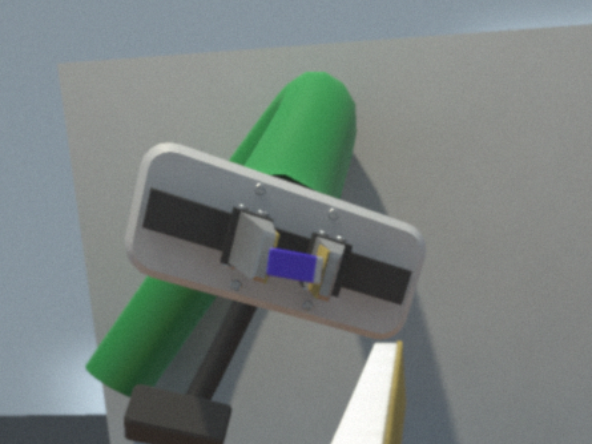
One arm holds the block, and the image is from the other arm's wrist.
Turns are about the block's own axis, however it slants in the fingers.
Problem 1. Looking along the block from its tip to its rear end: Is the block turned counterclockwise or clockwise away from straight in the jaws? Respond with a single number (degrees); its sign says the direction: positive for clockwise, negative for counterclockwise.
-7
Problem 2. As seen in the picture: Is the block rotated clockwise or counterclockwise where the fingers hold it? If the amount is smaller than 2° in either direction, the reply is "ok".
Counterclockwise
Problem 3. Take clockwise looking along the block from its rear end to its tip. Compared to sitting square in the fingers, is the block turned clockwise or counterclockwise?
Clockwise
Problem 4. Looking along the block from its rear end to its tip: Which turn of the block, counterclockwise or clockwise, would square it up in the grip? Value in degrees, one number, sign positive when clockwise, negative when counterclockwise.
-7
